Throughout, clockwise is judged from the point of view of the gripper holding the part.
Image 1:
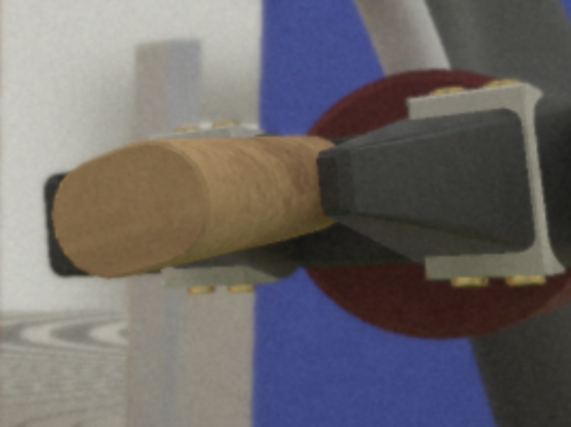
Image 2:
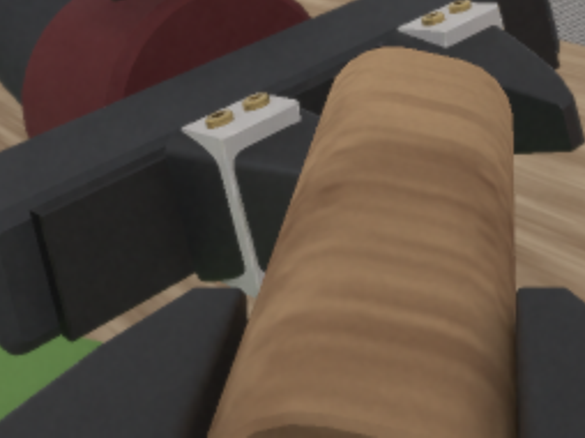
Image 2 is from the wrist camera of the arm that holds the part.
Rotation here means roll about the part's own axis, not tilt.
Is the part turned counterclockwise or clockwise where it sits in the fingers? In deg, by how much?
Clockwise, 13°

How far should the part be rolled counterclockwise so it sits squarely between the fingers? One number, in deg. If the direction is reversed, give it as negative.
13
